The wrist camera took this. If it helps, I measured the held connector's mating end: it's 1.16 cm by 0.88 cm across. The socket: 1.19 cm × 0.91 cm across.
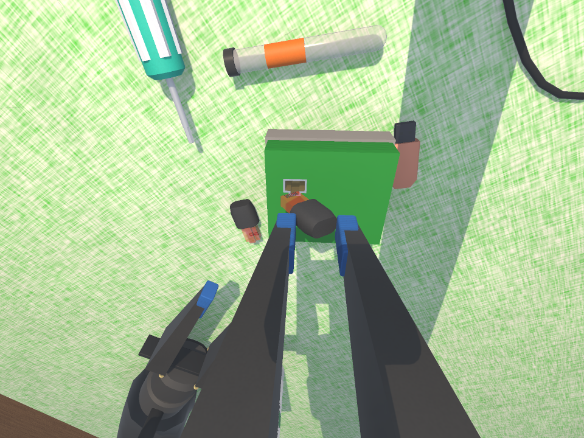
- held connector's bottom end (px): x=289, y=198
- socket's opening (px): x=294, y=185
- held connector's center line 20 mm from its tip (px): x=308, y=214
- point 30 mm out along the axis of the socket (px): x=292, y=213
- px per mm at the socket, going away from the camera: 1.5
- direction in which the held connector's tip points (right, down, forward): [-0.53, -0.47, 0.71]
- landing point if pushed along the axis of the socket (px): x=290, y=189
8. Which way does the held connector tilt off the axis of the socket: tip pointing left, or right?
left
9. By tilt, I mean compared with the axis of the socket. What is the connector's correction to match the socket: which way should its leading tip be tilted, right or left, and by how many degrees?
Right, 34 degrees
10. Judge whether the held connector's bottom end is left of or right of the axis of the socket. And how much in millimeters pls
2.6 mm left
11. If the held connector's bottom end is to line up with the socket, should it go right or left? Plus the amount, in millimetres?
2.6 mm right
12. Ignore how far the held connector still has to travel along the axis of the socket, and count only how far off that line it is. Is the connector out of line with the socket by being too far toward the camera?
No
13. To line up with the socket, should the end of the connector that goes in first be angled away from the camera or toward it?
toward
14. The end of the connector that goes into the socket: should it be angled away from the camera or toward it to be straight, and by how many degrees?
Toward the camera, 4°
